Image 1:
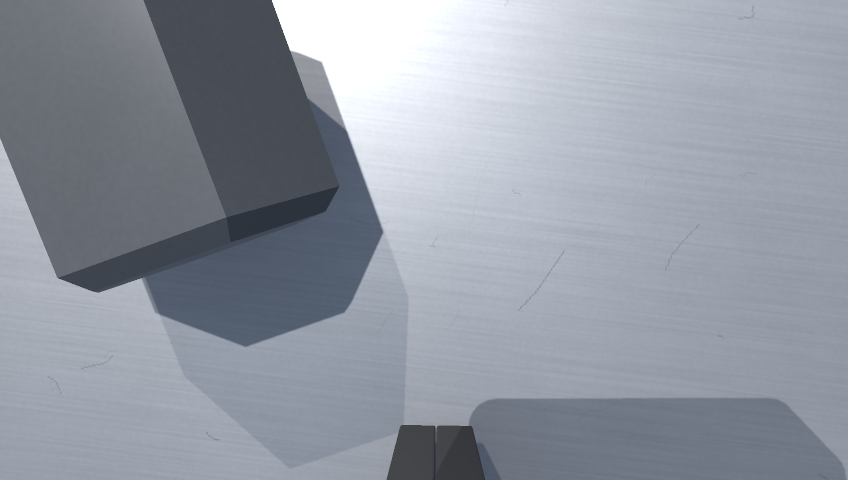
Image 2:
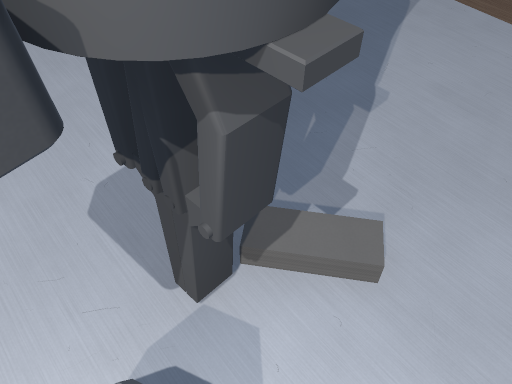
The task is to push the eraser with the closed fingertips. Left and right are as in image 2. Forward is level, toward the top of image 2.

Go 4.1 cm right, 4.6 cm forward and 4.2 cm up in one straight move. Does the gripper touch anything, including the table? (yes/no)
yes
